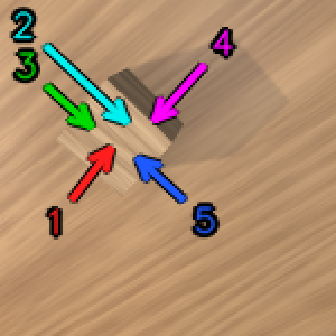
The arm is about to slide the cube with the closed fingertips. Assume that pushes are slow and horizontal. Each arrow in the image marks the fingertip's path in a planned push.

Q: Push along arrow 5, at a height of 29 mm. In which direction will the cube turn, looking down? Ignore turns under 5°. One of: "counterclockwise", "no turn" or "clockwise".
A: no turn
